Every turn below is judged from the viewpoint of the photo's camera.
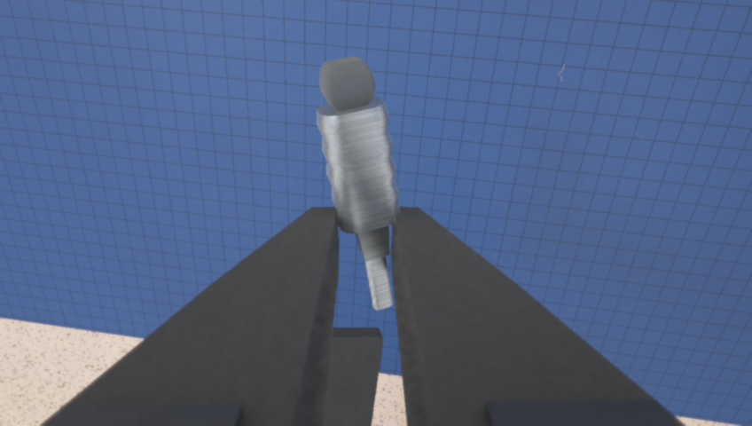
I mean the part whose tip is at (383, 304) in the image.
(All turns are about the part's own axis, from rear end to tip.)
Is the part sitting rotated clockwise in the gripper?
No
